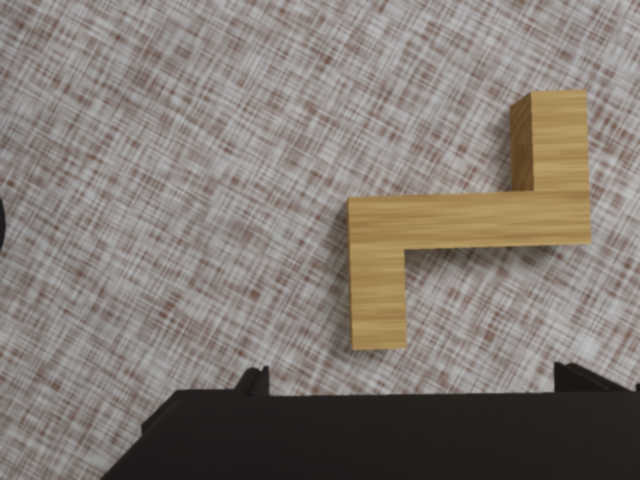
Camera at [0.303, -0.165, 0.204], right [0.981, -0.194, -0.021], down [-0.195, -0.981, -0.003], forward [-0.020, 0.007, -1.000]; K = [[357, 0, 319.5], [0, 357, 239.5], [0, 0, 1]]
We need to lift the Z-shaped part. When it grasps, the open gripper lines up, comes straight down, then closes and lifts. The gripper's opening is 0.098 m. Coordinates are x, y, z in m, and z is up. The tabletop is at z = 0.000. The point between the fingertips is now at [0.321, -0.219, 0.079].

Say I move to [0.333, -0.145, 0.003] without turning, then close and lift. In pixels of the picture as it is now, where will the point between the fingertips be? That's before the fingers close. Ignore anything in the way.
[373, 196]

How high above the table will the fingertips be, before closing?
0.003 m

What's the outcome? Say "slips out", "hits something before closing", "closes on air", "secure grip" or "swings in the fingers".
hits something before closing

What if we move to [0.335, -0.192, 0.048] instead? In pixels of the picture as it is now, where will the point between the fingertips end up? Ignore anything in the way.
[412, 288]

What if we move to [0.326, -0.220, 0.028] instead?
[397, 343]

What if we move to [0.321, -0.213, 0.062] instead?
[397, 351]

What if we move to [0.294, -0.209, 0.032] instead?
[327, 335]
